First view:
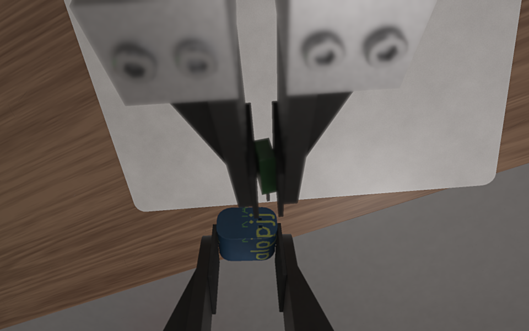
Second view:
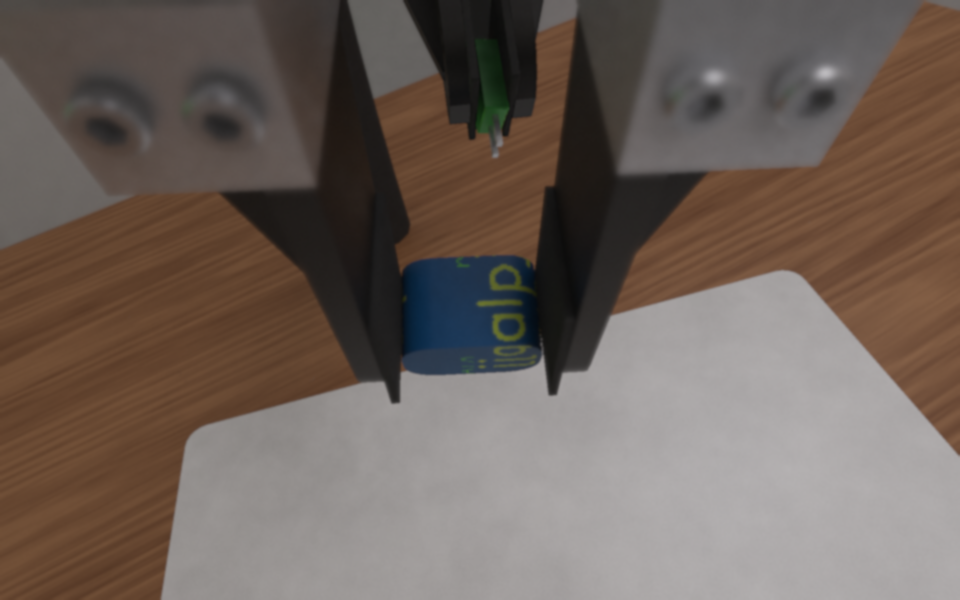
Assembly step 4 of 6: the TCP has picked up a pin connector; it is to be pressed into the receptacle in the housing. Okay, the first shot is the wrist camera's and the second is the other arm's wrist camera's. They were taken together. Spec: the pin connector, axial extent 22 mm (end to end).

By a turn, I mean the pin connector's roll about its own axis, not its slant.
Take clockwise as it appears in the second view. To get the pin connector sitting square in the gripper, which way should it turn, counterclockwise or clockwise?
counterclockwise
